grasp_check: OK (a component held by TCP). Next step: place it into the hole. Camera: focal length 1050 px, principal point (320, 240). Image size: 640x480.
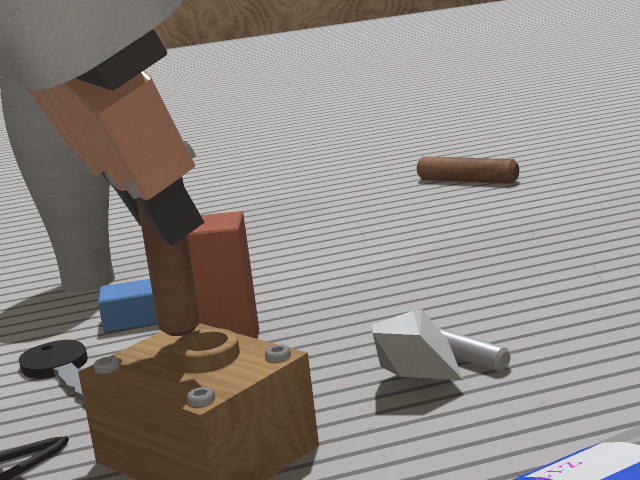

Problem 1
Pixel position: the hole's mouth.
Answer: (205, 341)
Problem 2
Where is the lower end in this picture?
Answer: (180, 330)
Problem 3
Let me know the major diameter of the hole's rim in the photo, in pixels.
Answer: 46 px
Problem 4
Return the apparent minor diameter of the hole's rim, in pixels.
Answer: 18 px
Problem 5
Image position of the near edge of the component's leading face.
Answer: (181, 335)
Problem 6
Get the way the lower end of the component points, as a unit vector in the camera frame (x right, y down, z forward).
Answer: [0.10, 0.94, 0.34]
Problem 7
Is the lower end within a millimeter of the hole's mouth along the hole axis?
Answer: yes
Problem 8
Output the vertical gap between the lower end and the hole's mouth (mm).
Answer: 0.2 mm
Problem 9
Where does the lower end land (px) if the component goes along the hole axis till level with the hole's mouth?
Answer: (180, 330)
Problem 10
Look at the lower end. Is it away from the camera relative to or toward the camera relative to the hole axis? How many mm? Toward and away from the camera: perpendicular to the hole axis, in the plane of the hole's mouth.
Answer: away, 9.8 mm
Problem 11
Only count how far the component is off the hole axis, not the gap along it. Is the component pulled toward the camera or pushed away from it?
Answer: pushed
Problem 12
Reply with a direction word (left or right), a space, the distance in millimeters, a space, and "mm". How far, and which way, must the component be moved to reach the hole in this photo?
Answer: right 6.1 mm
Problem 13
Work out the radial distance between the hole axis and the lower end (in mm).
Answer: 11.5 mm
